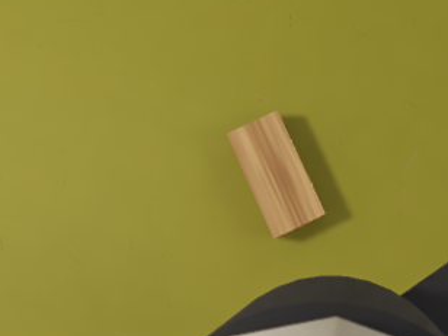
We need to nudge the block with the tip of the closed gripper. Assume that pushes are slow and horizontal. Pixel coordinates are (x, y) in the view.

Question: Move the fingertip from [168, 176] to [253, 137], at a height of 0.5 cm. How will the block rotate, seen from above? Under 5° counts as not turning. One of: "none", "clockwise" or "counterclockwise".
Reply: clockwise
